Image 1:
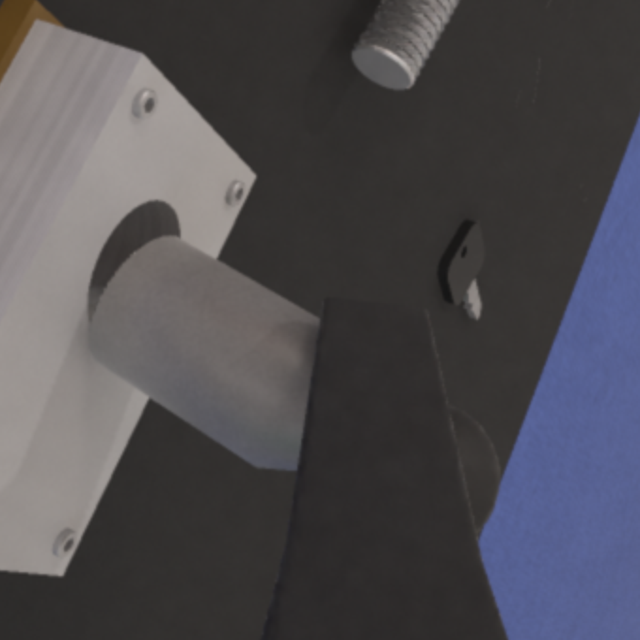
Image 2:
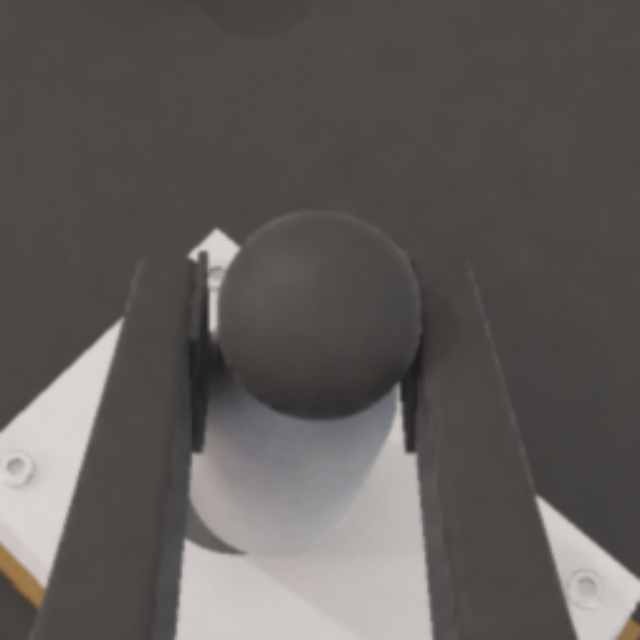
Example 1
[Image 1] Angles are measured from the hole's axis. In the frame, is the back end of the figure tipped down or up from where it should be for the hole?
down
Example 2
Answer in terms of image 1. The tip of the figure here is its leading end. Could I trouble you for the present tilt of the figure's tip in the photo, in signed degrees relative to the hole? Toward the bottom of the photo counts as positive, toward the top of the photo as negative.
-7°
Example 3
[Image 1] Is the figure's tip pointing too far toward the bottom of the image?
No
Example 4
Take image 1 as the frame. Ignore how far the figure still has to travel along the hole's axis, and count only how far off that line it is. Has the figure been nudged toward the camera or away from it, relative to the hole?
Away from it
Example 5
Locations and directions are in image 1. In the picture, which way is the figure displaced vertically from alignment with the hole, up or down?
Down
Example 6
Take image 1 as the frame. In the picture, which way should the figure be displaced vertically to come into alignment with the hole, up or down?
Up
